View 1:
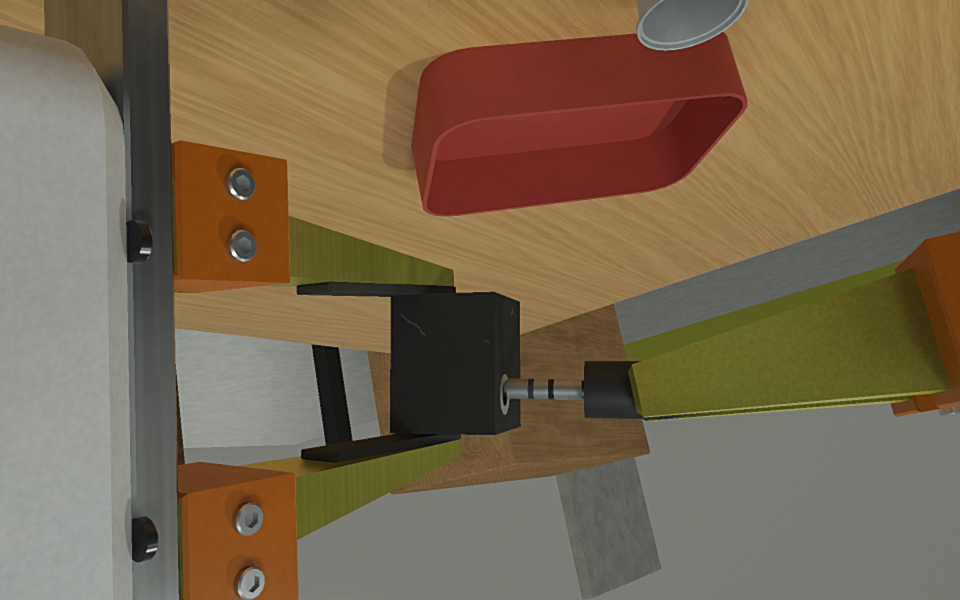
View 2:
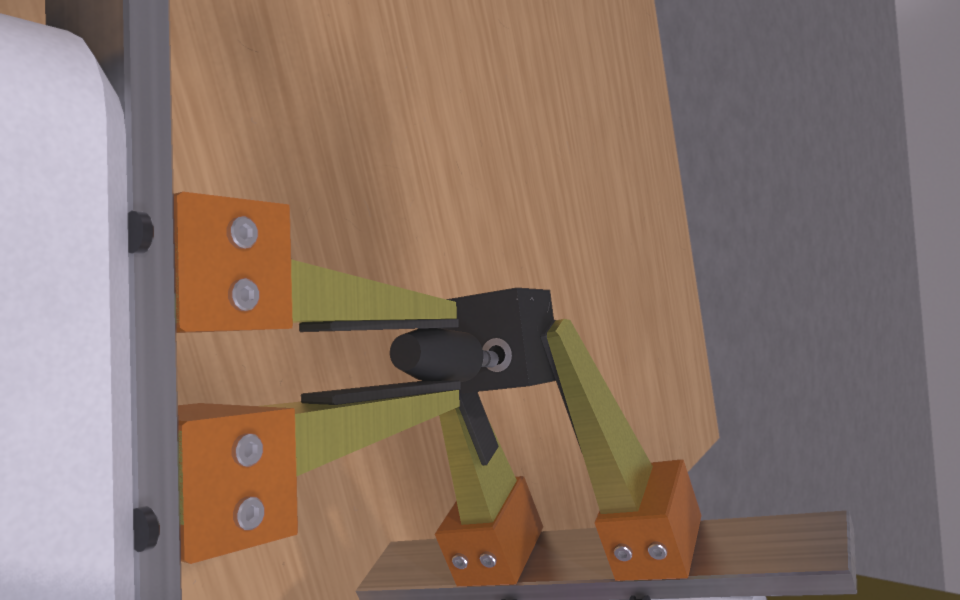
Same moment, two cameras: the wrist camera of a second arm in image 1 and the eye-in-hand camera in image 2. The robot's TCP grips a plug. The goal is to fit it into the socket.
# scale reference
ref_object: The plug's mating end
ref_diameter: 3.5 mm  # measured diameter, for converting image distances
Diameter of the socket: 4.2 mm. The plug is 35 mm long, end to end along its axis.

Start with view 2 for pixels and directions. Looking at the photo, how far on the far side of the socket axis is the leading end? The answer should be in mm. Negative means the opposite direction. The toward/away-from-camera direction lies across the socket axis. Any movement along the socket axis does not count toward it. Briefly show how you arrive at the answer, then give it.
View 2: leading end at (492, 359), socket at (496, 355)
View 1: leading end at (505, 388), socket at (504, 394)
Let g be the gap along the axis, d the offset away from view 2's camera, and s the offset downward in view 2
s ≈ 0.8 mm
In view 2 it looks 1.0 mm out along the axis: 0.44 g + 0.9 d = 1.0
In view 1 it looks 0.1 mm out along the axis: 0.97 g - 0.23 s = 0.1
Solving: g = 0.3 mm, d = 1.0 mm
So: 1.0
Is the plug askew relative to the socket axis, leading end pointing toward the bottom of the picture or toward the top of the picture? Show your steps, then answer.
Leading end at (492, 359)
30 mm back along its center line: (419, 353)
If it were straight, that would be at (418, 367)
The difference has a component of 14.2 px toward the top of the picture
At about 5.59 px/mm, that's 14.2 / 5.59 = 2.5 mm
Its back end leans asin(2.5 / 30) = 5° that way, so its leading end points toward the bottom of the picture
So: Down
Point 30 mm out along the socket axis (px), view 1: (678, 395)
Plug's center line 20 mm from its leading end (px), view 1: (620, 389)
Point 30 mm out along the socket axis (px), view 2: (423, 362)
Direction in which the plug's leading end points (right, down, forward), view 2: [0.45, 0.10, 0.89]
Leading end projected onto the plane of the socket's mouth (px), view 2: (492, 359)
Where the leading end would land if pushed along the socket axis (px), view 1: (503, 388)
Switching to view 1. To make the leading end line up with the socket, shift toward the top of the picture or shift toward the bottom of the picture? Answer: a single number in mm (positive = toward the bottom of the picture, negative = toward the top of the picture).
1.0
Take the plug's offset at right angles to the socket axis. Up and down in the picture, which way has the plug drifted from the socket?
Up
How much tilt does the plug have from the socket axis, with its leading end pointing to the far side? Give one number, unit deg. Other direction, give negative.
-5
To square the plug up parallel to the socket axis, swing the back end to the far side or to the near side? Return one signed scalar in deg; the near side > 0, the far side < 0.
5
